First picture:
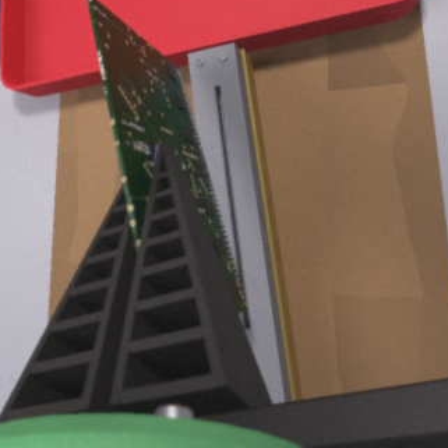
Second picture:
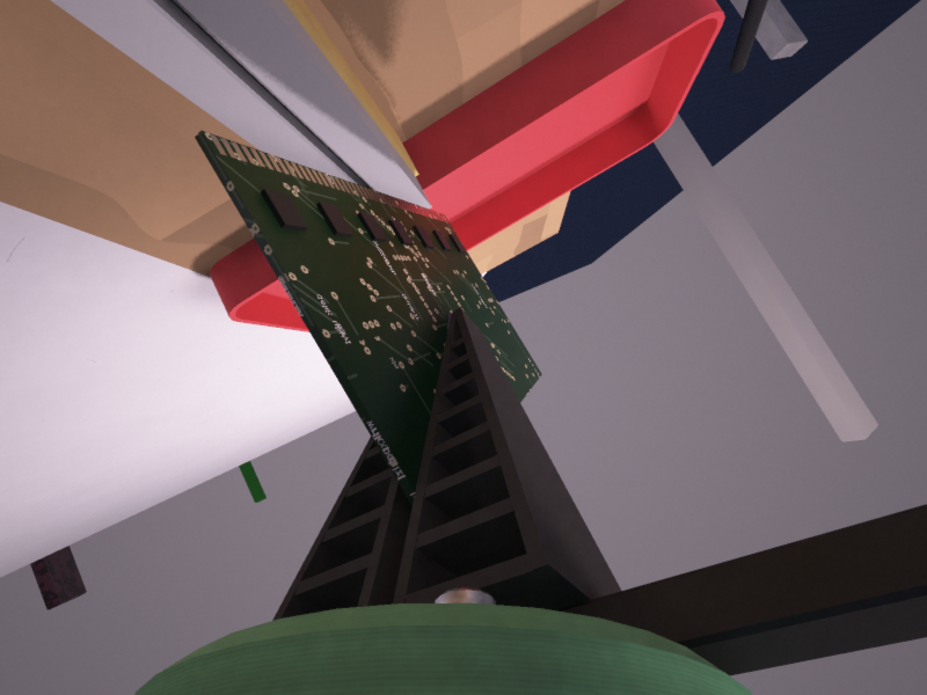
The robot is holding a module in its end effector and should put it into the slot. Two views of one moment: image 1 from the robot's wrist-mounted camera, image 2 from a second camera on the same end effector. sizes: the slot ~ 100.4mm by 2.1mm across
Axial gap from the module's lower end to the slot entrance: 14 mm
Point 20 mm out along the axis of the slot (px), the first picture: (218, 201)
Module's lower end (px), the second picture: (370, 191)
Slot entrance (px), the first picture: (231, 199)
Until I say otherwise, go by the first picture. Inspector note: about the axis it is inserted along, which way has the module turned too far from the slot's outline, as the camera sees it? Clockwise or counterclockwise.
counterclockwise
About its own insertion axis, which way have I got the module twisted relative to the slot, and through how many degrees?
Counterclockwise, through 11 degrees.
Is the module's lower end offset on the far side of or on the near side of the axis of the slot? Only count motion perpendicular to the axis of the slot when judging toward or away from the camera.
Far side
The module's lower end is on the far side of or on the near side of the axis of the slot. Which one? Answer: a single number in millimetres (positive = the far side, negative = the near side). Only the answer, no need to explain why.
+6
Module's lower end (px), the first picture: (207, 174)
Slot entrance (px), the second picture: (308, 135)
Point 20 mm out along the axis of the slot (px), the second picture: (345, 207)
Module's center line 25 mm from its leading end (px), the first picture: (182, 165)
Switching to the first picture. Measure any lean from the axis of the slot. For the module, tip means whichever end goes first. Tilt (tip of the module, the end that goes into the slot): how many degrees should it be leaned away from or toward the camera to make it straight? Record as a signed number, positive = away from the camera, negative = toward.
3°
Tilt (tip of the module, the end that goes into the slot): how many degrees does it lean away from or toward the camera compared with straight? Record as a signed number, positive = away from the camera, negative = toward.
-3°
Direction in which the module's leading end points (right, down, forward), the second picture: [-0.52, -0.86, 0.04]
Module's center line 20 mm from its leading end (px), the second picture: (411, 258)
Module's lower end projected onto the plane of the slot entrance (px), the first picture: (217, 175)
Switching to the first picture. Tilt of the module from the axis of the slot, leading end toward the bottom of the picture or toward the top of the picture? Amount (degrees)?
Down, 5°
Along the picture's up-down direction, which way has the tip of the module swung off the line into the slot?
Downward
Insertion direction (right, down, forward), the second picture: [-0.46, -0.88, 0.12]
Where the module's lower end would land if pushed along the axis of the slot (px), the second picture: (346, 145)
